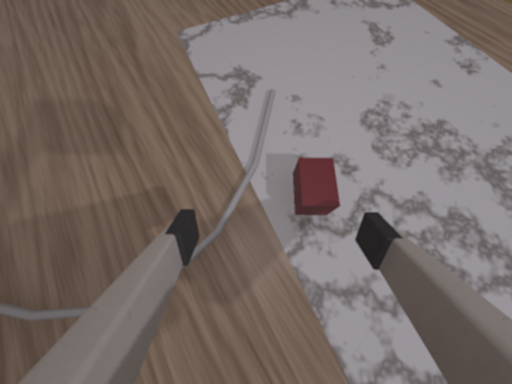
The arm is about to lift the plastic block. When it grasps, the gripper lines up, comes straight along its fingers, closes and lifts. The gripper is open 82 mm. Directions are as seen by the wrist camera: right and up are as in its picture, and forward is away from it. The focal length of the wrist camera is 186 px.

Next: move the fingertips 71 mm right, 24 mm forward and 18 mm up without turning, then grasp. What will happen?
A finger hits the plastic block on the way in.

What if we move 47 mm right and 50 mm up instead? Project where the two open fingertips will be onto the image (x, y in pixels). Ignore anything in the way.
[288, 126] and [450, 128]
